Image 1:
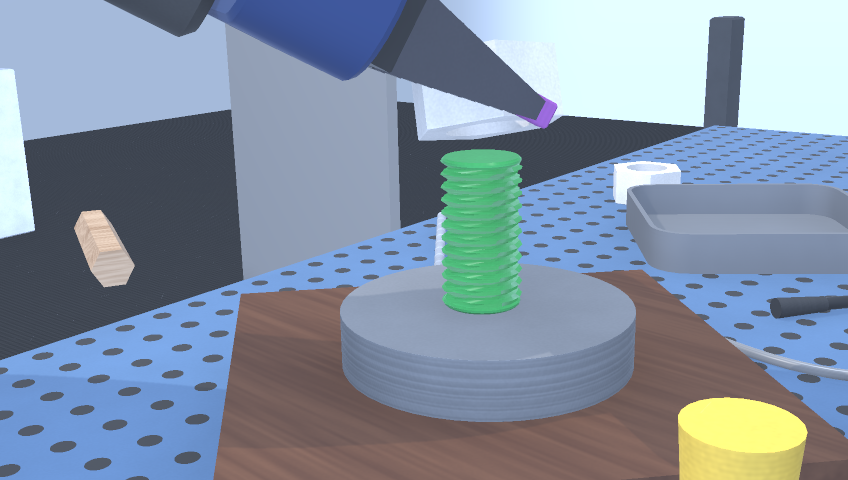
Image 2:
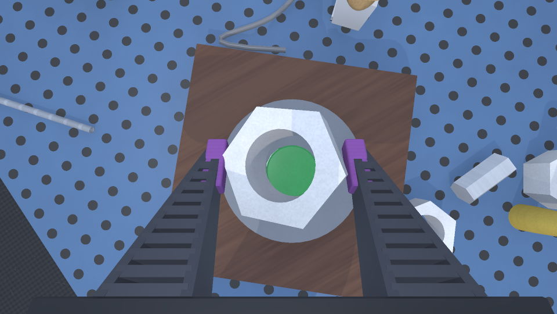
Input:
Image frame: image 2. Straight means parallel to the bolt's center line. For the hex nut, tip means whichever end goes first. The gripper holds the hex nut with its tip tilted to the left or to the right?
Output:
The tip is tilted to the right.

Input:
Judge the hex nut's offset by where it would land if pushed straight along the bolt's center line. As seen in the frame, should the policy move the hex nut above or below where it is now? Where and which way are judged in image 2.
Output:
Below

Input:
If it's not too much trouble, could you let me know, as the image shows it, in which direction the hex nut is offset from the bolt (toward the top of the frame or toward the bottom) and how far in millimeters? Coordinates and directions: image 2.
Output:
Toward the top of the frame, 2.2 mm
